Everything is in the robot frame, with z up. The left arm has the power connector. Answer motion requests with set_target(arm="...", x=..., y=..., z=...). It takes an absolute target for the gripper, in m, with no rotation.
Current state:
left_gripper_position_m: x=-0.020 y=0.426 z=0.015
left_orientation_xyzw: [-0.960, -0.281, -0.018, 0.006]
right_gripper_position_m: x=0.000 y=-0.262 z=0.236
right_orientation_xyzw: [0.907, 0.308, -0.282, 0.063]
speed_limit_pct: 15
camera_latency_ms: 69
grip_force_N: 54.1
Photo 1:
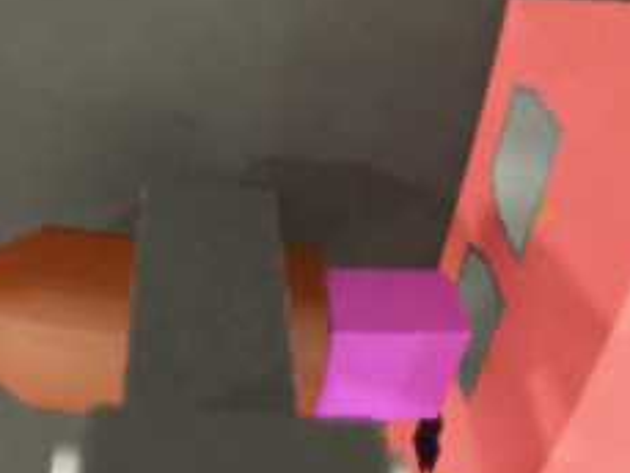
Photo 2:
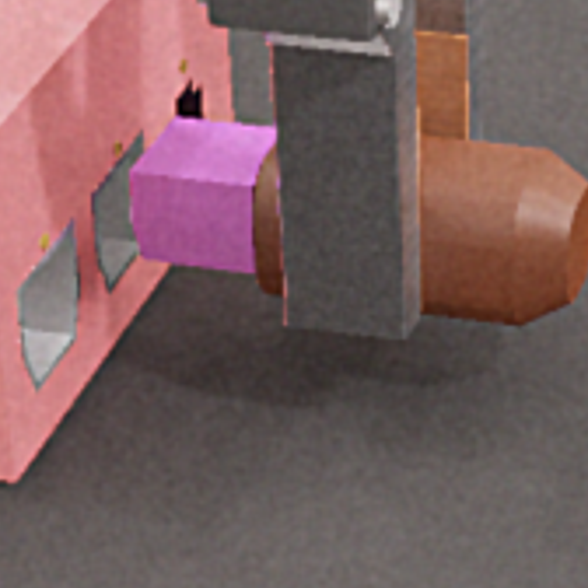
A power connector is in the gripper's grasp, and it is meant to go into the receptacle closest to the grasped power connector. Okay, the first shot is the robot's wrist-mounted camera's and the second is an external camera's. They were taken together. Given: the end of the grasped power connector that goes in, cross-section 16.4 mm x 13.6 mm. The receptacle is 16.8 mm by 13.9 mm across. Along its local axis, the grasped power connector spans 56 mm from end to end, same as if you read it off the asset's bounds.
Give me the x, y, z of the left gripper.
x=-0.020 y=0.426 z=0.015
